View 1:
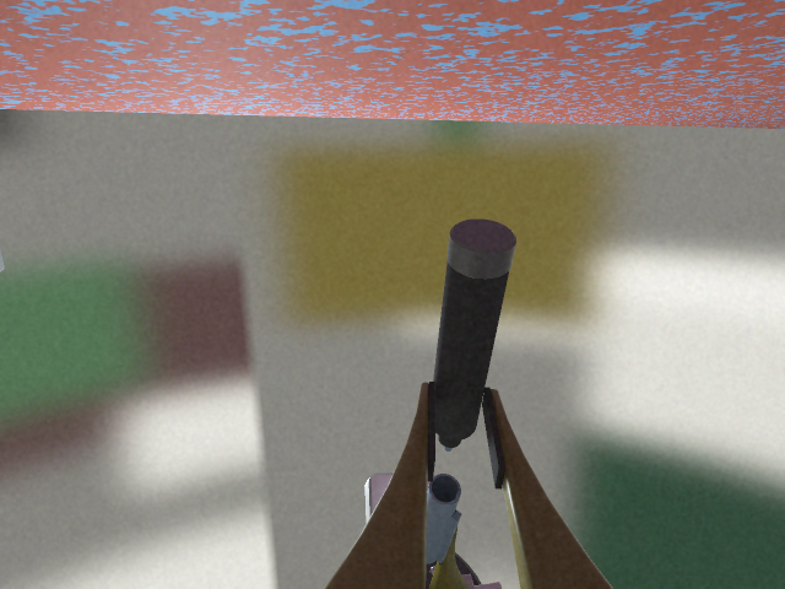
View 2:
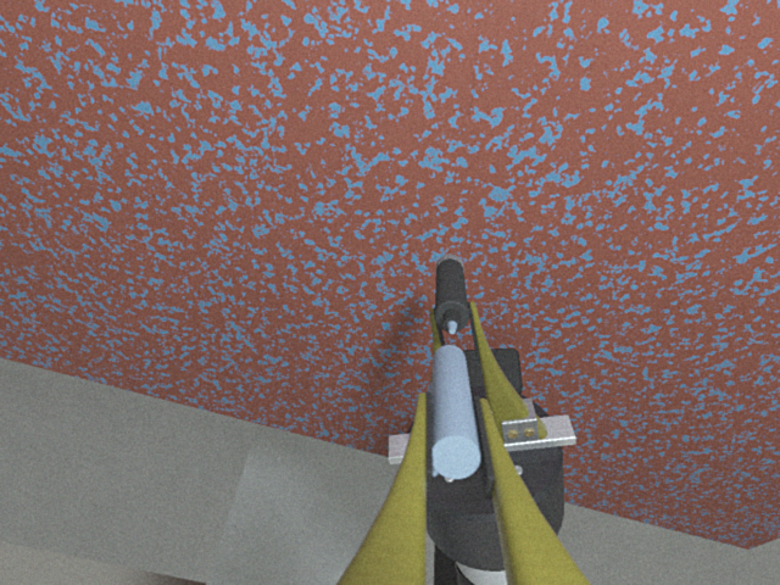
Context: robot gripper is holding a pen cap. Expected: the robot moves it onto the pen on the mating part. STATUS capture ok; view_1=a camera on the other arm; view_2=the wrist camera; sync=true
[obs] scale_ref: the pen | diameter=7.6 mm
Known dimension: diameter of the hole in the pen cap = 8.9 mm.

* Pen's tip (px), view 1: (448, 448)
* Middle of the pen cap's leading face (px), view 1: (445, 488)
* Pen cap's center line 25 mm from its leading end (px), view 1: (436, 518)
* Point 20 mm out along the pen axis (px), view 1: (441, 486)
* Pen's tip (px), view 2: (452, 331)
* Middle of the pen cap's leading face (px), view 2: (449, 360)
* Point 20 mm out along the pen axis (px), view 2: (453, 358)
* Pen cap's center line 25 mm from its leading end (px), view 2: (451, 393)
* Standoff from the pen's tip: 2.3 cm
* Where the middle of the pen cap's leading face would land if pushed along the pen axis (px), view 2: (448, 329)
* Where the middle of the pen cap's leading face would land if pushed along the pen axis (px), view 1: (452, 446)

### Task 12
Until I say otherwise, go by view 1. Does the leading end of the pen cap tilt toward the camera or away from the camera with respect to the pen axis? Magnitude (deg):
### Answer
Toward, 7 degrees

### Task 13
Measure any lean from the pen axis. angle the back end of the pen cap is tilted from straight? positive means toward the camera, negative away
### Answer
-7°

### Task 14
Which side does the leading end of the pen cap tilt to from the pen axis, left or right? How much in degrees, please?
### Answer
Right, 3 degrees

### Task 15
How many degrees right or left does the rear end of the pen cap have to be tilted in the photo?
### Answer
3° right.

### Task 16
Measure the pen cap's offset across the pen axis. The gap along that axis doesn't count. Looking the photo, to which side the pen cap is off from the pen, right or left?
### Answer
Right

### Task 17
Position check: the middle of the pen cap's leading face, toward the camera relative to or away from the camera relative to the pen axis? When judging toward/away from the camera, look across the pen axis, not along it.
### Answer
Away

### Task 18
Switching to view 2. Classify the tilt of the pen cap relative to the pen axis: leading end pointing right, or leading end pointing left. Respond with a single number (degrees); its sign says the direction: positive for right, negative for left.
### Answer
-1
